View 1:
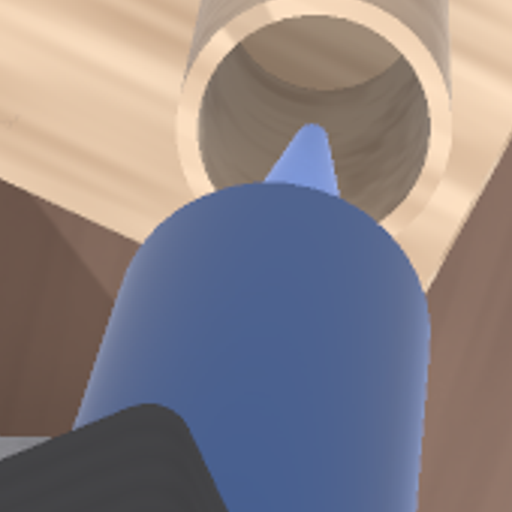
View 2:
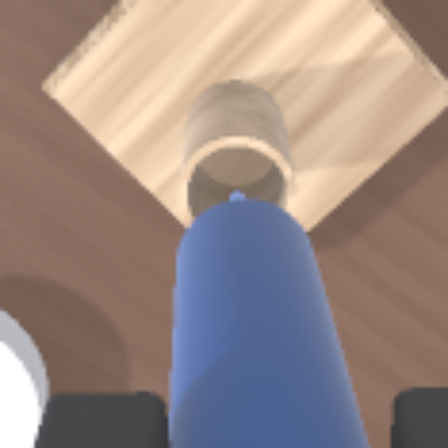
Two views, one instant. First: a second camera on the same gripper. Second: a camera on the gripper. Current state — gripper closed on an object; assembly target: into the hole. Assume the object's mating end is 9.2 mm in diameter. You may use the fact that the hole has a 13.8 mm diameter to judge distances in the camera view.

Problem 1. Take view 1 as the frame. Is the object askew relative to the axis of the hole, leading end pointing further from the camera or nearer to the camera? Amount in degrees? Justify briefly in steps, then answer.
If it were straight, the object would be seen about 20° from end-on
It's seen about 20° from end-on
Its rear end leans 20 - 20 = 0°
Answer: 0°

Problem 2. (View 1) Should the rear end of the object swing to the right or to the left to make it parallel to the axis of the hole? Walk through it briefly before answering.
Leading end at (311, 139)
30 mm back along its center line: (268, 348)
If it were straight, that would be at (291, 354)
The difference has a component of 23.5 px to the left
At about 20.29 px/mm, that's 23.5 / 20.29 = 1.2 mm
Its rear end leans asin(1.2 / 30) = 2° that way, so its leading end points to the right
Answer: right

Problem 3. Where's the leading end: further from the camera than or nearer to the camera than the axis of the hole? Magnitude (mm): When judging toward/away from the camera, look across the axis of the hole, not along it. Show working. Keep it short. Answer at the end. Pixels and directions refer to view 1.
View 1: leading end at (311, 139), hole at (313, 131)
View 2: leading end at (237, 198), hole at (237, 195)
Let g be the gap along the axis, d the offset away from view 1's camera, and s the offset to the right in view 1
s ≈ 0.0 mm
In view 1 it looks 0.4 mm out along the axis: 0.34 g + 0.94 d = 0.4
In view 2 it looks 0.3 mm out along the axis: 0.3 g - 0.43 d + 0.85 s = 0.3
Solving: g = 1.1 mm, d = 0.0 mm
Answer: 0.0 mm
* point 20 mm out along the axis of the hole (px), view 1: (301, 264)
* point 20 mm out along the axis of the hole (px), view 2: (239, 245)
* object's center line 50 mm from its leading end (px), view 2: (254, 338)
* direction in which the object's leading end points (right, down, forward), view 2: [-0.06, -0.48, 0.88]
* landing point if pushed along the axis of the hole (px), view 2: (237, 195)
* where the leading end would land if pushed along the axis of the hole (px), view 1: (312, 132)

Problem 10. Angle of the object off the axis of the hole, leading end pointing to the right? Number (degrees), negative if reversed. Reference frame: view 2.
-1

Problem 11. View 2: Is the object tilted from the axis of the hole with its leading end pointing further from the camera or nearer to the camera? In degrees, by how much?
further, 2°

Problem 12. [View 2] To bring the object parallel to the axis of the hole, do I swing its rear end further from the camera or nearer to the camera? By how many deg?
further, 2°
